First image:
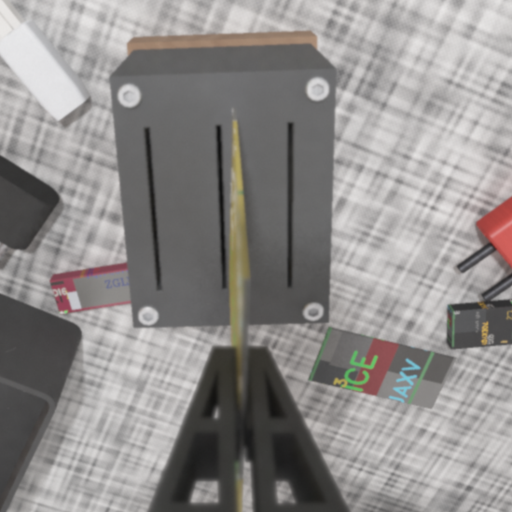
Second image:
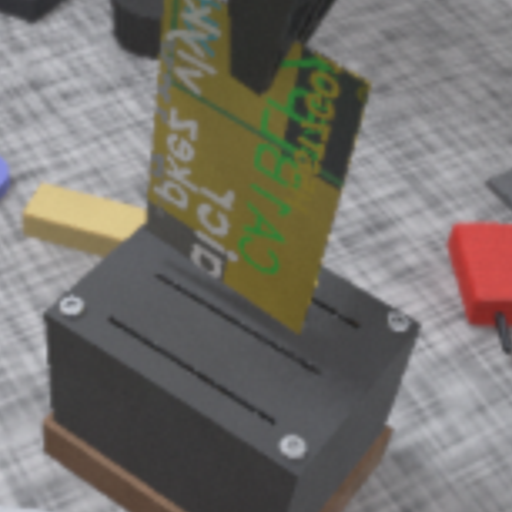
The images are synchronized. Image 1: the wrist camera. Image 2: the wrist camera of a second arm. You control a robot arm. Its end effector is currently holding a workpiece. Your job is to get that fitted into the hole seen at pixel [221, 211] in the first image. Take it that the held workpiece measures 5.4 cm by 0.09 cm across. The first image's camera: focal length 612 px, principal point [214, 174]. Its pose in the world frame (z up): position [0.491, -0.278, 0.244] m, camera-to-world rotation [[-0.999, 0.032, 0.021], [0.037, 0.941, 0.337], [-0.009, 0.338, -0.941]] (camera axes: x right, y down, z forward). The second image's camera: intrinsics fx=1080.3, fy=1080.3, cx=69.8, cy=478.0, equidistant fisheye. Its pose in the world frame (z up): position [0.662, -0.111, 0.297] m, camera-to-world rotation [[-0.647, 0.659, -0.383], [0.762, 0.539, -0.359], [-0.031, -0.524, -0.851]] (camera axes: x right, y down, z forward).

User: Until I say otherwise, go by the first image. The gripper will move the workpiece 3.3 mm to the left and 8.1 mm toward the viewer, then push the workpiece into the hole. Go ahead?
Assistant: Not yet. That move goes the wrong way. Swing the workpiece's rear end 3° toward the viewer, pivoting on its tip. Turn it 3° anticlockwise, as seen from its rear end. Shift the workpiece 3.3 mm to the left and 8.1 mm away from the viewer. Then slide it straight in.

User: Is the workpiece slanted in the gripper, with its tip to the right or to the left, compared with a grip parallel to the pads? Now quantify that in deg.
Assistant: 0°
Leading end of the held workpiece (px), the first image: [232, 197]
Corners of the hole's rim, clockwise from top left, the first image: [216, 128], [221, 128], [226, 287], [222, 287]
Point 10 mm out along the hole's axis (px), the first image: [221, 225]
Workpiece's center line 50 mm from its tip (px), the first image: [236, 295]
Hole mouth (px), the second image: [235, 321]
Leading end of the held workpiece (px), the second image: [220, 279]
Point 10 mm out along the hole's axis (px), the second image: [238, 297]
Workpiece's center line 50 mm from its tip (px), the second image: [245, 144]
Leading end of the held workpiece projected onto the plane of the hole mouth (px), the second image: [218, 300]
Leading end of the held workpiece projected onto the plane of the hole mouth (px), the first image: [231, 186]
